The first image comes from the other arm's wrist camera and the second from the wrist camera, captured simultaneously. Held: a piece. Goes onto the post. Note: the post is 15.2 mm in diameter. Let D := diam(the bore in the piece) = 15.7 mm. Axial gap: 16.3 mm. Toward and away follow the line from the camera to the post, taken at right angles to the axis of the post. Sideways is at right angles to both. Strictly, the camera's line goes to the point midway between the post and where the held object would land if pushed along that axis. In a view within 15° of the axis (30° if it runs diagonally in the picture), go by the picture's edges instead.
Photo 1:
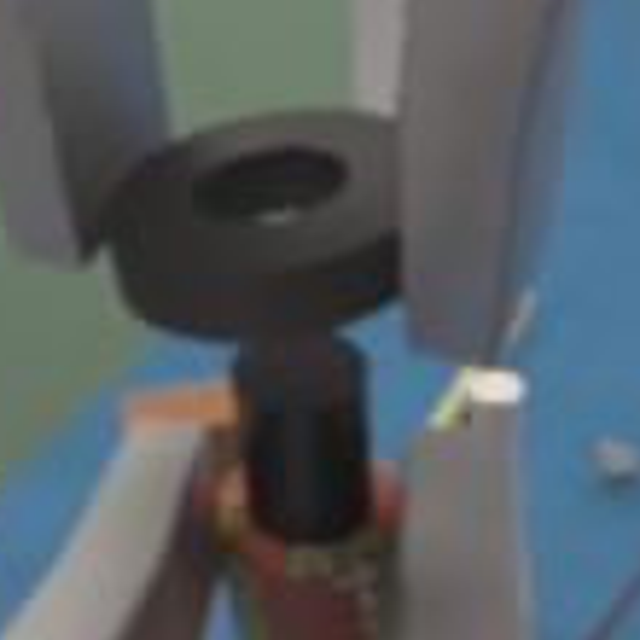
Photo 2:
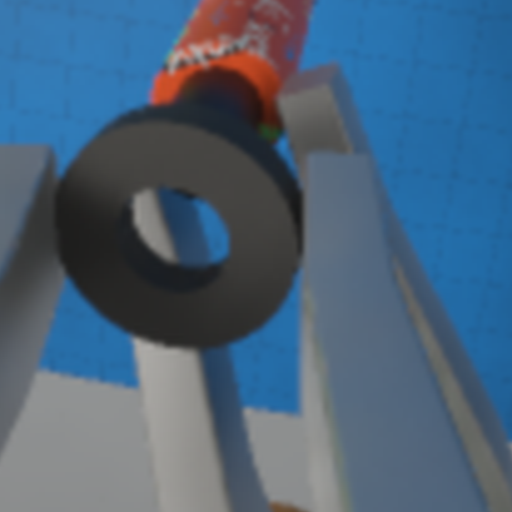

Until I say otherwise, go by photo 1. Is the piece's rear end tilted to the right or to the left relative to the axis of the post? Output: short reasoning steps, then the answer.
Leading end at (282, 250)
10 mm back along its center line: (266, 162)
If it were straight, that would be at (276, 162)
The difference has a component of 9.9 px to the left
At about 10.32 px/mm, that's 9.9 / 10.32 = 1.0 mm
Its rear end leans asin(1.0 / 10) = 6° that way, so its leading end points to the right
Answer: Left

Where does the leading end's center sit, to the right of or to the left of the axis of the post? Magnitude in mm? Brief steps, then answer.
Leading end at (282, 250), post at (298, 366)
Gap along the axis ≈ 16.3 mm
Pushed straight on, it lands at (294, 380)
Its miss has a component of 5.3 px to the left
Scale that way ≈ 9.31 px/mm
Offset = 5.3 / 9.31 = 0.6 mm
Answer: 0.6 mm left
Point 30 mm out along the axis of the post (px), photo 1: (278, 117)
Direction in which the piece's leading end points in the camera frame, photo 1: [0.10, 0.88, 0.46]
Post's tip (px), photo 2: (200, 154)
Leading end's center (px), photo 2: (187, 216)
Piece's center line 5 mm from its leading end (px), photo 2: (177, 232)
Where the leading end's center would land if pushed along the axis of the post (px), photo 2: (204, 169)

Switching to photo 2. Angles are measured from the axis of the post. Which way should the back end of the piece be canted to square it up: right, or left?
It should be canted right.

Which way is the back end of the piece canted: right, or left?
It's canted left.

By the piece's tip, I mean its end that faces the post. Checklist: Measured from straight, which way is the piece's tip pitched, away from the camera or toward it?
The tip is pitched 2° toward the camera.

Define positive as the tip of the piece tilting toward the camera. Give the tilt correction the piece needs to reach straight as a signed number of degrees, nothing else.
-2
